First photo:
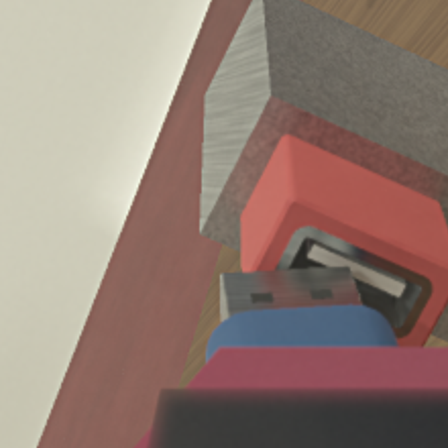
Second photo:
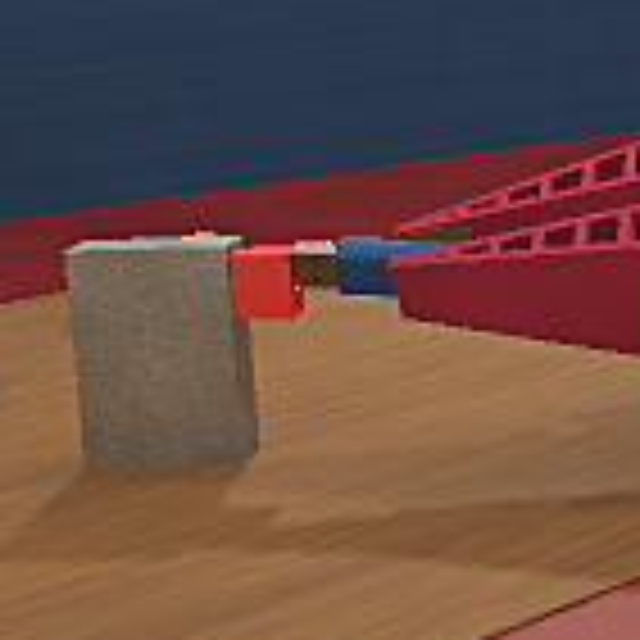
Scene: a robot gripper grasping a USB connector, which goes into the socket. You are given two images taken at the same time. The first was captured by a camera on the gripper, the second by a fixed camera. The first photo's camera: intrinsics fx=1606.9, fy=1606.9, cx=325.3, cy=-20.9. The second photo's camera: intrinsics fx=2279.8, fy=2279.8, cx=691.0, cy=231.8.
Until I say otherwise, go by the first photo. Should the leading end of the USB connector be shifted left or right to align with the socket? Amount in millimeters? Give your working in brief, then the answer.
Leading end at (285, 290), socket at (353, 282)
Gap along the axis ≈ 0.6 mm
Pushed straight in, it lands at (284, 288)
Its miss has a component of 68.3 px left
Scale that way ≈ 10.83 px/mm
Offset = 68.3 / 10.83 = 6.3 mm
Final answer: 6.3 mm right
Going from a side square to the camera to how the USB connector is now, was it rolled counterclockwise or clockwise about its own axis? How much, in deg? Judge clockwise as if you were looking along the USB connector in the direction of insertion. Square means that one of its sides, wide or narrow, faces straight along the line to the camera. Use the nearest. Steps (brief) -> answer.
Across its leading end, its midline runs from (219, 294) to (349, 287)
Square to the camera, that would run from (221, 307) to (348, 274)
So it's rolled about 12° clockwise
Final answer: 12 degrees clockwise
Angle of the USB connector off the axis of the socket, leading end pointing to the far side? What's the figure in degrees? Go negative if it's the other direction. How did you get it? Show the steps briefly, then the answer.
If it were straight, the USB connector would be seen about 26° from end-on
It's seen about 27° from end-on
Its rear end leans 27 - 26 = 1° to the far side, so its leading end points to the near side
Final answer: -1
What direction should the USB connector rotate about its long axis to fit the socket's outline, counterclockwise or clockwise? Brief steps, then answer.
Across its leading end, its midline runs from (219, 294) to (349, 287)
Matched to the socket, that would run from (226, 267) to (342, 314)
So it's rolled about 27° counterclockwise
Final answer: clockwise
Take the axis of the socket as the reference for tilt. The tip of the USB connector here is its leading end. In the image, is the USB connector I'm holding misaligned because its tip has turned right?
No
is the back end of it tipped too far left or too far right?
right
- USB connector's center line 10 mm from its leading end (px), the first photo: (297, 342)
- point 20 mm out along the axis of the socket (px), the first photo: (372, 391)
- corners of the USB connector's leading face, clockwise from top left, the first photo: (219, 272), (349, 264), (349, 309), (220, 317)
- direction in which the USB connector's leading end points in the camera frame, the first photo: [-0.13, -0.26, 0.96]
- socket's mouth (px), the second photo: (297, 283)
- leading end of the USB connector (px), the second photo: (295, 265)
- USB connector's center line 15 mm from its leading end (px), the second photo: (350, 266)
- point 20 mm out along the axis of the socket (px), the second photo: (370, 281)
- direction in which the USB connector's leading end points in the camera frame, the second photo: [-1.00, -0.03, 0.06]
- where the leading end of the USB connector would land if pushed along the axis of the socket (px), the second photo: (293, 265)
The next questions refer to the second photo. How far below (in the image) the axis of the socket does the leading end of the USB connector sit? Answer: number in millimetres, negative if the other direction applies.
-4.8
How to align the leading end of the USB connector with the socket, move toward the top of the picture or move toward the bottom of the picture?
down
